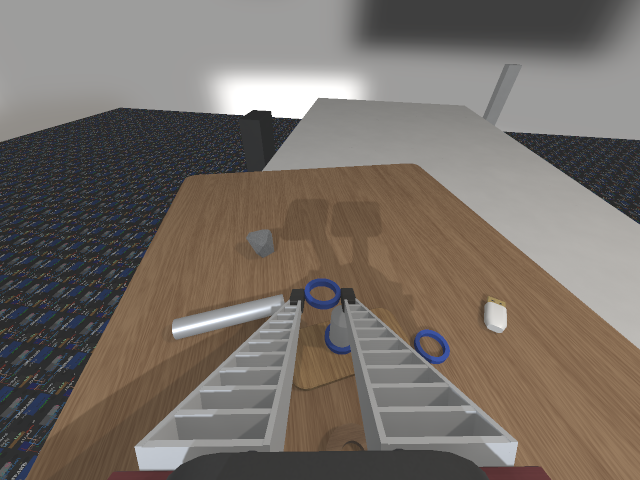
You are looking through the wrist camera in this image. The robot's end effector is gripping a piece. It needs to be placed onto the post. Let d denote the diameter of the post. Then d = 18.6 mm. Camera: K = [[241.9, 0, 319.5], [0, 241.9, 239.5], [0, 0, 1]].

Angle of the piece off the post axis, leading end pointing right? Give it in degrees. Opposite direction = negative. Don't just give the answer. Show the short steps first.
Leading end at (322, 295)
10 mm back along its center line: (323, 285)
If it were straight, that would be at (322, 286)
The difference has a component of 0.4 px right
At about 1.43 px/mm, that's 0.4 / 1.43 = 0.3 mm
Its top leans asin(0.3 / 10) = 2° that way, so its leading end points left
So: -2
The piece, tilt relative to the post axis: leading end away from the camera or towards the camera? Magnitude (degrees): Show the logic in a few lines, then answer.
If it were straight, the piece would be seen about 37° from end-on
It's seen about 44° from end-on
Its top leans 44 - 37 = 7° away from the camera, so its leading end points towards the camera
So: towards, 7°
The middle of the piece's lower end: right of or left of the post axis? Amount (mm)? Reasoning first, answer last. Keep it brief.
Leading end at (322, 295), post at (344, 315)
Gap along the axis ≈ 8.3 mm
Pushed straight on, it lands at (322, 302)
Its miss has a component of 23.4 px left
Scale that way ≈ 1.37 px/mm
Offset = 23.4 / 1.37 = 17.1 mm
So: left, 17.1 mm
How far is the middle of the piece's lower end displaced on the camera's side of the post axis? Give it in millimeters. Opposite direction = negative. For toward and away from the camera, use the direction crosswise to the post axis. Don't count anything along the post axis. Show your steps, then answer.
Leading end at (322, 295), post at (344, 315)
Gap along the axis ≈ 8.3 mm
Pushed straight on, it lands at (322, 302)
Its miss has a component of 10.4 px away from the camera
Scale that way ≈ 1.18 px/mm
Offset = 10.4 / 1.18 = 8.8 mm
So: -8.8
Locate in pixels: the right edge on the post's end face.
(357, 317)
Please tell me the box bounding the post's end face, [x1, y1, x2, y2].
[331, 304, 357, 327]
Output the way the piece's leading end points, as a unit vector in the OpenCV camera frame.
[-0.06, 0.84, 0.55]
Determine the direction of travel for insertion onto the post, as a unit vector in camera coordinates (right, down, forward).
[-0.02, 0.76, 0.64]
